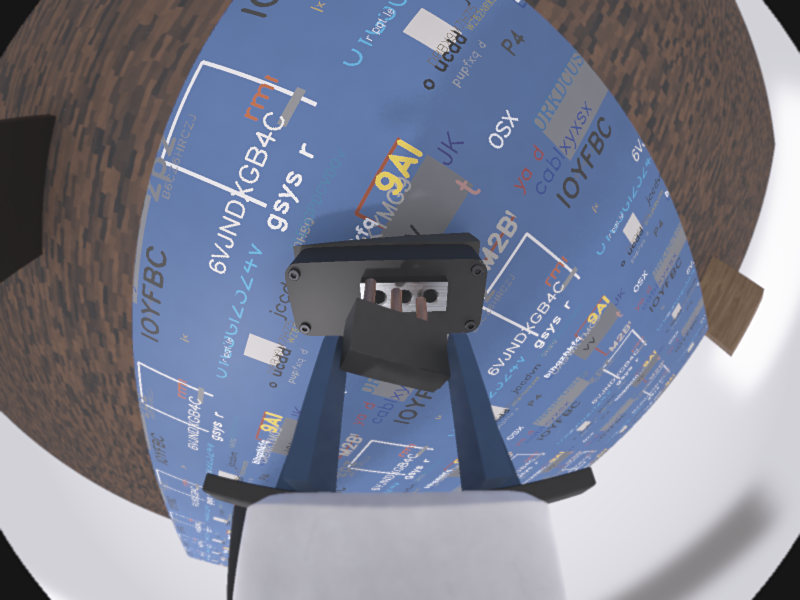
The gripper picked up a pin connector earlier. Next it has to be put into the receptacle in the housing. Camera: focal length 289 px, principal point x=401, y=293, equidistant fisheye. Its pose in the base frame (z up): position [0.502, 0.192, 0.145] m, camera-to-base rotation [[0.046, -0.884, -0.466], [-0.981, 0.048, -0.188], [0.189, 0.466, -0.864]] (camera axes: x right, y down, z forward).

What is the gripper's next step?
Swing the pin connector's back end 13.1° to the near side, pivoting on its leading end. Turn it 26.5° counterclockwise, as seen from its back end. Move the pin connector 0.34 cm right and 0.53 cm to the far side. Then slide it straight in.

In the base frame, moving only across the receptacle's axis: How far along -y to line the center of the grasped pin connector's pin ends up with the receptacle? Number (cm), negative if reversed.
0.37

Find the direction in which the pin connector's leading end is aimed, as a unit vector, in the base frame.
[0.24, -0.16, -0.96]

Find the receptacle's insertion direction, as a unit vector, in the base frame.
[0.01, -0.17, -0.99]

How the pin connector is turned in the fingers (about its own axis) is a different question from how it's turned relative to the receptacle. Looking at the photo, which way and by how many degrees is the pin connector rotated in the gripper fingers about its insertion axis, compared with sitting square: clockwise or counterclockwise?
clockwise, 26.4°

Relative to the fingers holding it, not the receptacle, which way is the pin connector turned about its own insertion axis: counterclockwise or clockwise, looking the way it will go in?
Clockwise

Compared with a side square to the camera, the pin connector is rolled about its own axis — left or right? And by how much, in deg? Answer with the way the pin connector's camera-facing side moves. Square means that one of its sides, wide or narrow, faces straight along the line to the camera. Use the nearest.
Right, 25.1°

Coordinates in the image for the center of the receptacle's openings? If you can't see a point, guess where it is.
x=404, y=297

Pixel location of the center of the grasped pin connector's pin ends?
x=396, y=291

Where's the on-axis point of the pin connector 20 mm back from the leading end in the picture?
x=396, y=326

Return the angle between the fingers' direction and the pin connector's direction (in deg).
5.6°

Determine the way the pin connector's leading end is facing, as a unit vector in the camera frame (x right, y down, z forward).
[-0.01, -0.66, 0.75]

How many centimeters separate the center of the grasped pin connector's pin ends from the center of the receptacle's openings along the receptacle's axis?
0.40 cm

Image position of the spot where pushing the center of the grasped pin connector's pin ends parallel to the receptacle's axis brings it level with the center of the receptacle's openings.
x=396, y=287
